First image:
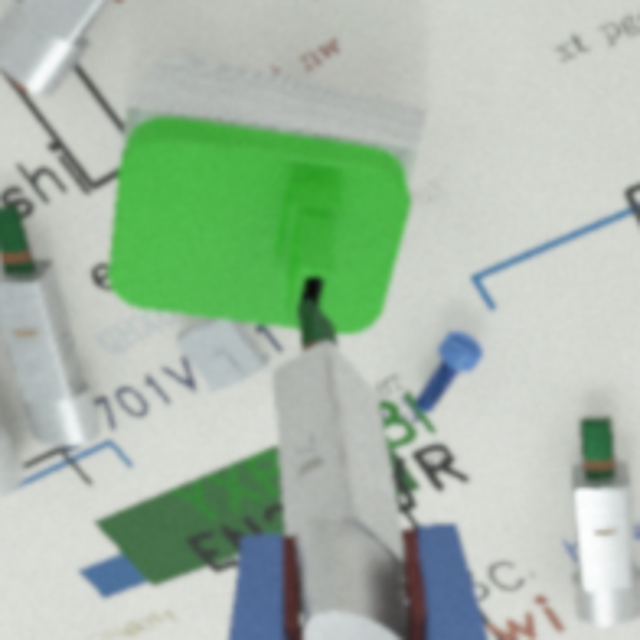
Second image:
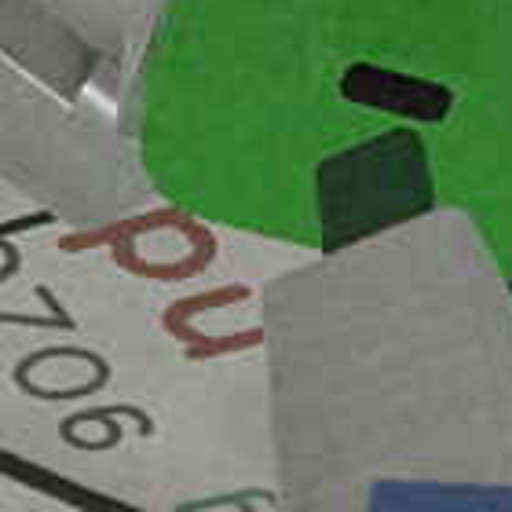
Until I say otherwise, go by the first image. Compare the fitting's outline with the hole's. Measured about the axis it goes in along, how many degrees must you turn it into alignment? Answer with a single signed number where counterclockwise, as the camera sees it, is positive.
-44 degrees
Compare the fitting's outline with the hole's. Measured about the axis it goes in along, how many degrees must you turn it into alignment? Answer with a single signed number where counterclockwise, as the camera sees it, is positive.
-44 degrees
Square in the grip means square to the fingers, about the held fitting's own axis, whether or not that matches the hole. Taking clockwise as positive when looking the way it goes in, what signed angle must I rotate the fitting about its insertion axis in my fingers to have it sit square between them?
30°
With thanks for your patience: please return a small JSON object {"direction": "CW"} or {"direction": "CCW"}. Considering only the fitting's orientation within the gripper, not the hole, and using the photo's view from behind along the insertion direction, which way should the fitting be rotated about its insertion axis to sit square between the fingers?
{"direction": "CW"}
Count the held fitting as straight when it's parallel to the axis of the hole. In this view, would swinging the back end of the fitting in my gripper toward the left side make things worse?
No
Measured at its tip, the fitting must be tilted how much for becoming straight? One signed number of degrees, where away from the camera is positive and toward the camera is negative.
+2°
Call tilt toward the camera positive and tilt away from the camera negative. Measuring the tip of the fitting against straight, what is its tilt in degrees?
+2°
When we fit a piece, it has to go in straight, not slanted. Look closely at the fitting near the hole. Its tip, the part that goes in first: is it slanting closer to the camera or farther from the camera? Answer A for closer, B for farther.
A
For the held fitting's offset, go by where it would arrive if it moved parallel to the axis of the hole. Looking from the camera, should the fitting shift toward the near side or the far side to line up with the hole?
Far side
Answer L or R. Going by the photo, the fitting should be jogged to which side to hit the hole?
L
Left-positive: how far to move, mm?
0.8 mm
